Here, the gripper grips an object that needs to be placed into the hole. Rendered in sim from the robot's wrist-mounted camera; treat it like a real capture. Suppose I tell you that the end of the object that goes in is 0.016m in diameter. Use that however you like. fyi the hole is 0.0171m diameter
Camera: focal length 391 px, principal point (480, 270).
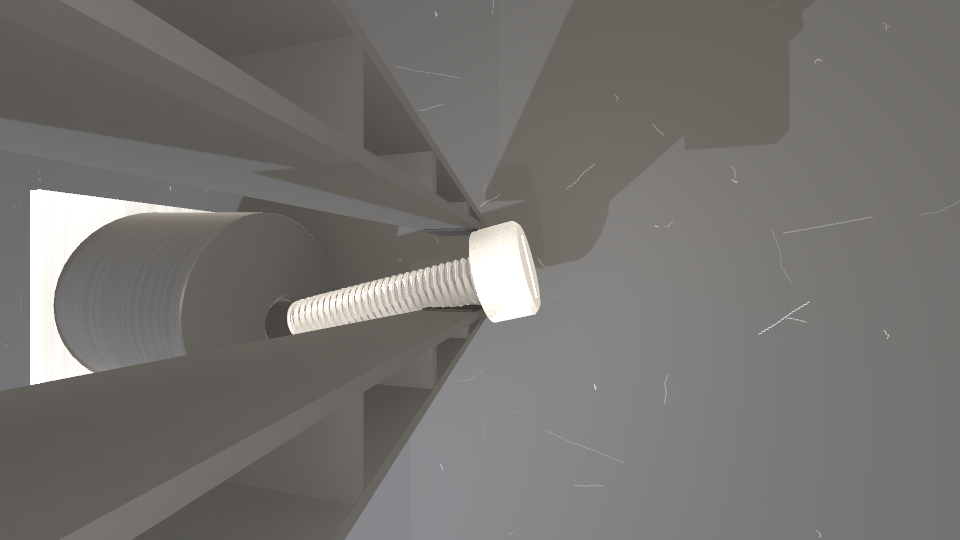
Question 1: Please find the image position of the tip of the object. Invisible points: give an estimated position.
(301, 320)

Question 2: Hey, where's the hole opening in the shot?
(287, 321)

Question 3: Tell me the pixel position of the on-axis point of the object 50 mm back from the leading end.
(422, 291)

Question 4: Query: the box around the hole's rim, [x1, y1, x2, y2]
[269, 299, 303, 344]

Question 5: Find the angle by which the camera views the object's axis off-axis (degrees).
49.9°

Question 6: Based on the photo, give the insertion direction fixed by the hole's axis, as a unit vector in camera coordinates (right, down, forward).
[-0.96, -0.04, 0.28]

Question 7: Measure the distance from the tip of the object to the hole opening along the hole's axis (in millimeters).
8 mm

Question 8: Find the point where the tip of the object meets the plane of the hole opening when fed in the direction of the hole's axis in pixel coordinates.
(285, 319)

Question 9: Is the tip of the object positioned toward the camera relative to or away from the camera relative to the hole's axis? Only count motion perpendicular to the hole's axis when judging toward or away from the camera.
Toward

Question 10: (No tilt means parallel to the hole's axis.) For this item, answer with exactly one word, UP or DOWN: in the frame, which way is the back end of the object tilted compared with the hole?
UP
